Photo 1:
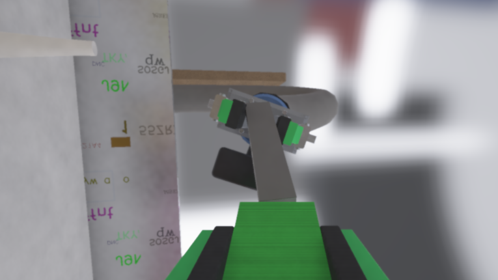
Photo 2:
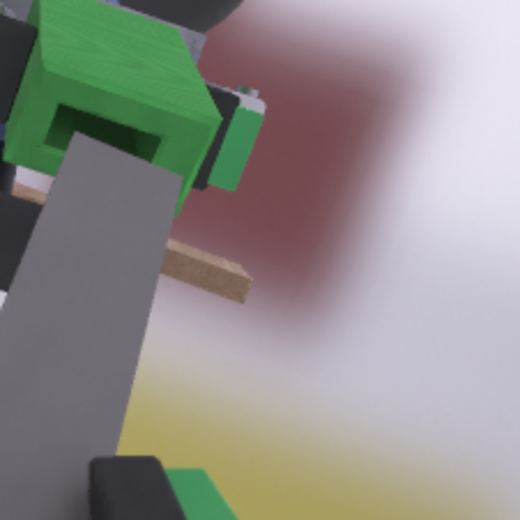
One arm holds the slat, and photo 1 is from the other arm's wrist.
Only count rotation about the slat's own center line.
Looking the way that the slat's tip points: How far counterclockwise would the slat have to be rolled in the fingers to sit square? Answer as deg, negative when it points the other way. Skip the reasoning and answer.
17
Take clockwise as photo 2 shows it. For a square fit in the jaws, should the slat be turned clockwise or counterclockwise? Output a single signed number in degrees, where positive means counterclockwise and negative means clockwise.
17
